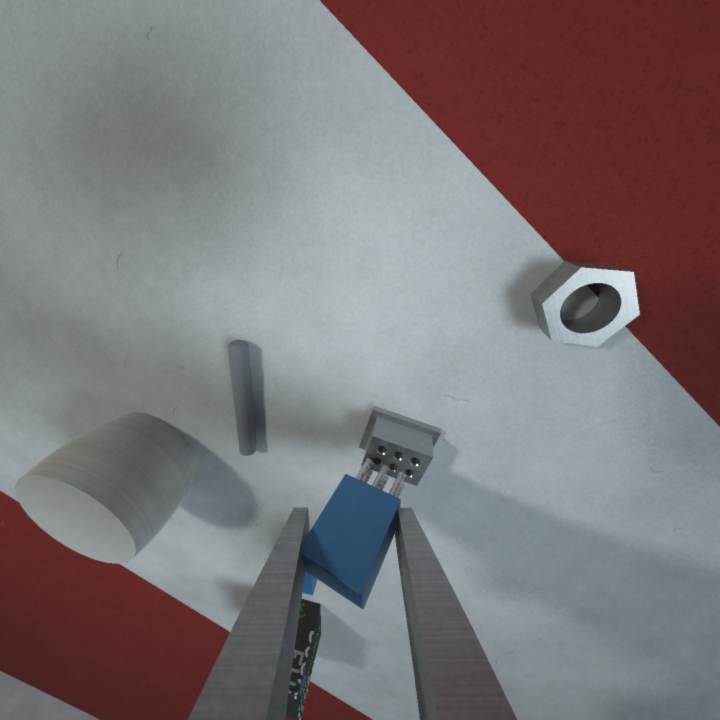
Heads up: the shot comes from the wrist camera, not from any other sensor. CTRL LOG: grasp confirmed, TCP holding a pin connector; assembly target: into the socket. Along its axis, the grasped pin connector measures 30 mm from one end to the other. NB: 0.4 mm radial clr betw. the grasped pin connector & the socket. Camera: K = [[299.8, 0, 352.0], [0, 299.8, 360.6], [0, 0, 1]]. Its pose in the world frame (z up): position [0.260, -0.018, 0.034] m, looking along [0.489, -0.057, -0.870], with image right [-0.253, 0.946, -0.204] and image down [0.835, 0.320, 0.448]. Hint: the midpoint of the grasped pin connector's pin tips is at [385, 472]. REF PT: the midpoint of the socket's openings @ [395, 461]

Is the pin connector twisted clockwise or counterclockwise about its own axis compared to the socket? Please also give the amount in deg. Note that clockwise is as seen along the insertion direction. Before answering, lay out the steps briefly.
Across its tip, its midline runs from [367, 464] to [403, 480]
Matched to the socket, that would run from [368, 462] to [403, 483]
So it's rolled about 16° counterclockwise
Answer: counterclockwise, 16°
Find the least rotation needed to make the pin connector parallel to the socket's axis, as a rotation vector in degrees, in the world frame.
[-14, -15, 0]
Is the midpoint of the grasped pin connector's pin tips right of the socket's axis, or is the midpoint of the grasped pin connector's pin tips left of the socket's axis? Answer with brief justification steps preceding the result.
Tip at [385, 472], socket at [395, 461]
Gap along the axis ≈ 2.5 mm
Pushed straight in, it lands at [386, 466]
Its miss has a component of 8.7 px left
Scale that way ≈ 3.41 px/mm
Offset = 8.7 / 3.41 = 2.6 mm
Answer: left
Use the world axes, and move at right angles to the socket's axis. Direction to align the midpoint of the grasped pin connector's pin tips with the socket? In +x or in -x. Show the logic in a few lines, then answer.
Move right ≈ 2.6 mm, along [-0.23, 0.97, 0.00]
Move away from the camera ≈ -2.3 mm, along [0.97, 0.23, 0.00]
x: 2.6 × -0.23 + -2.3 × 0.97 = -2.8 mm
Answer: -x
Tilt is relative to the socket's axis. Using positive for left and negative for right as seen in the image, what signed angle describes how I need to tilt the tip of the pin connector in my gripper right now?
17°
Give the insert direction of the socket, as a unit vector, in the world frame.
[0.00, 0.00, -1.00]
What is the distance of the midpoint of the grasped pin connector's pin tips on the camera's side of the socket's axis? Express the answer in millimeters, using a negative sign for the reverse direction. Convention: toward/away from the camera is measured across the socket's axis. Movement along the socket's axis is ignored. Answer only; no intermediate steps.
-2.3
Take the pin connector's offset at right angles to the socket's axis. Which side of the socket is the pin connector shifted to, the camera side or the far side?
The far side, 2.3 mm.
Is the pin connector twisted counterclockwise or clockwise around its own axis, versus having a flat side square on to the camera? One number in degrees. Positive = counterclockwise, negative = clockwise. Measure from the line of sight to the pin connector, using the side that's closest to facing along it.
15
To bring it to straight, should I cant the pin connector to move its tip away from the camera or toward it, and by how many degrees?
Tip away from the camera, 12°
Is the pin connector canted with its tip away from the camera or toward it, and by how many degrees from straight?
Tip toward the camera, 12°
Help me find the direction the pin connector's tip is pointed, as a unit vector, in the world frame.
[-0.25, 0.24, -0.94]
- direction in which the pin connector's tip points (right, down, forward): [0.49, -0.55, 0.68]
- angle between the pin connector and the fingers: 34°
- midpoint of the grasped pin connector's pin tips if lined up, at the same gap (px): [394, 468]
